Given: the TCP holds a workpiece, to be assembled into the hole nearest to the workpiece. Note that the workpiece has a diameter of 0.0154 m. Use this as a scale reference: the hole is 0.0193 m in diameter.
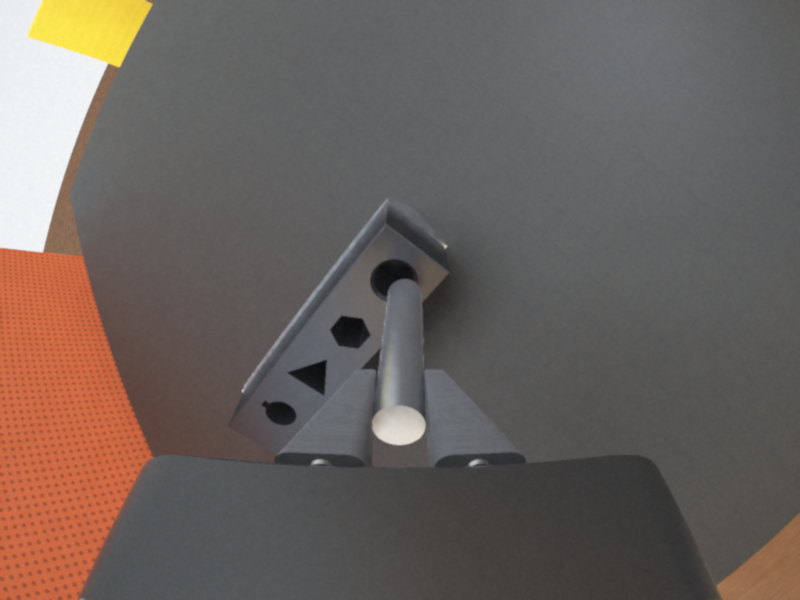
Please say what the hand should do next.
Move the workpiece 5.1 mm left and 3.7 mm toward the camera. Then guide it straight in.
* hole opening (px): (394, 281)
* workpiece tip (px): (404, 294)
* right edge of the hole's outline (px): (414, 281)
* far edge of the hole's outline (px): (393, 299)
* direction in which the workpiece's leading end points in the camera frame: [0.03, -0.44, 0.90]
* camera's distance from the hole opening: 20.7 cm
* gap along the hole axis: 6.1 mm
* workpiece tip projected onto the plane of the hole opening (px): (404, 288)
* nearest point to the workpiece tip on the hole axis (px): (393, 287)
